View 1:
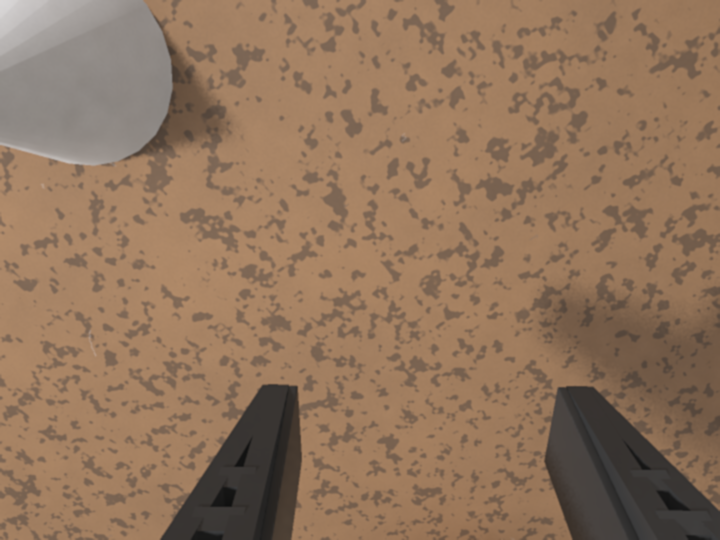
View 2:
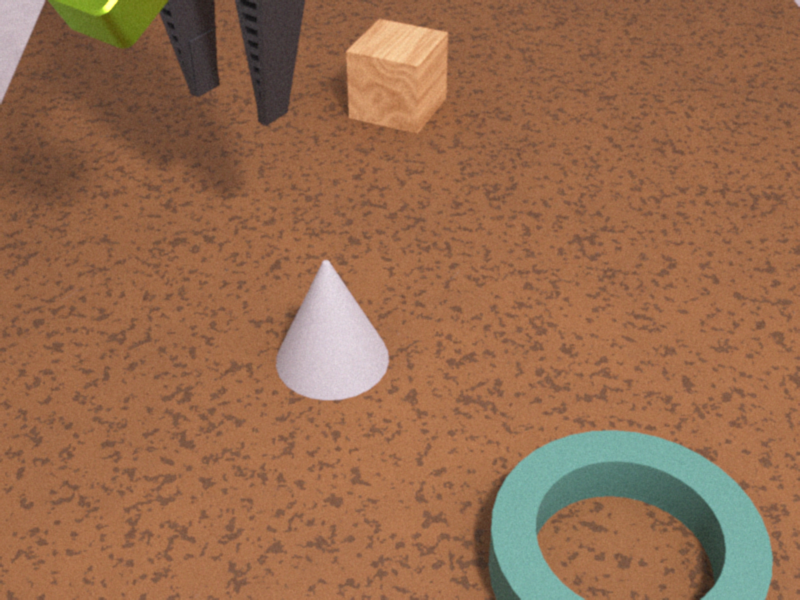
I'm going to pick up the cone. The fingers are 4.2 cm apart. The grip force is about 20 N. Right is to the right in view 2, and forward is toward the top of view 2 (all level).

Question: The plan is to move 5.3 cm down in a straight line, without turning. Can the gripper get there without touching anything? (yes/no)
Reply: yes
